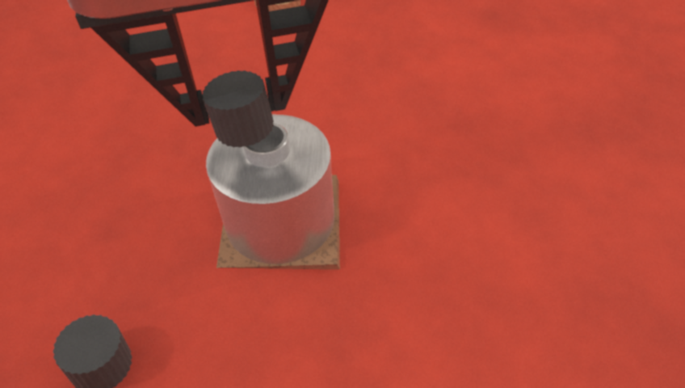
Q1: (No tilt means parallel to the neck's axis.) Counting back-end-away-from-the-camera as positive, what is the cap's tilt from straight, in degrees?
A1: 2 degrees
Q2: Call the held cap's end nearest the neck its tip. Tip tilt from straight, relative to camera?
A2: 2° toward the camera.
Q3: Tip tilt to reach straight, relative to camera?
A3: 2° away from the camera.
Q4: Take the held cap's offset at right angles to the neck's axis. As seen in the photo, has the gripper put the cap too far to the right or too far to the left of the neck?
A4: It has put it too far to the left.
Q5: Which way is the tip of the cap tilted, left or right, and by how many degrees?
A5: Right, 3 degrees
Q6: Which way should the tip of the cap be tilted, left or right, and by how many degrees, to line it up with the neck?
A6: Left, 3 degrees
